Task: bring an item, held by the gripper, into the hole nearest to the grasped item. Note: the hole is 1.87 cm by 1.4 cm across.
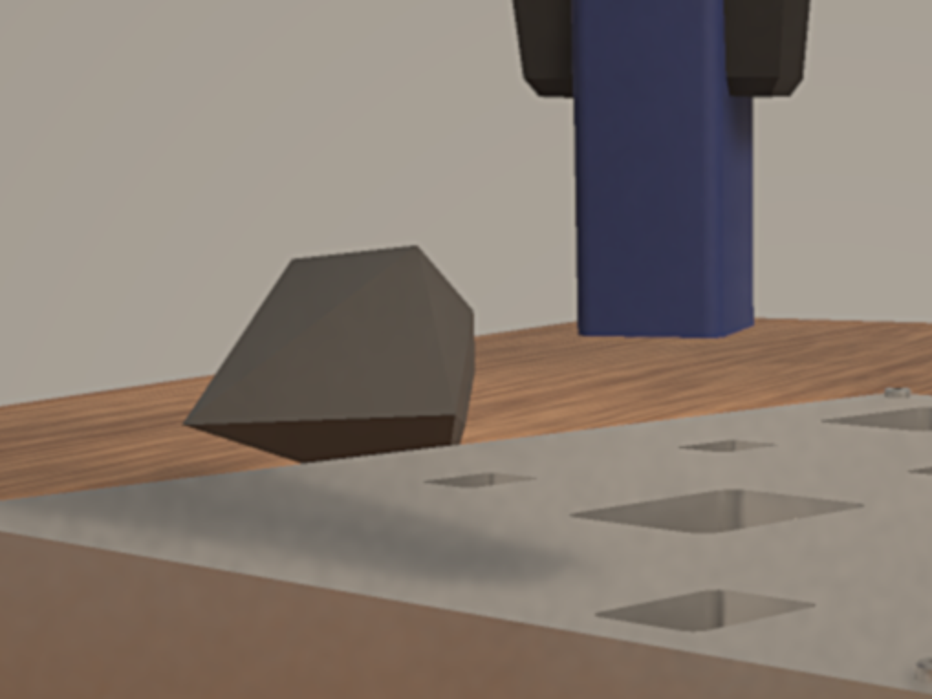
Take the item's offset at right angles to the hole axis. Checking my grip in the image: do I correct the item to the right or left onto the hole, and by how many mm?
Right, 3.4 mm
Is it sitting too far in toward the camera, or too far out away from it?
Too far out away from it
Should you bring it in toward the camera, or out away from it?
In toward the camera
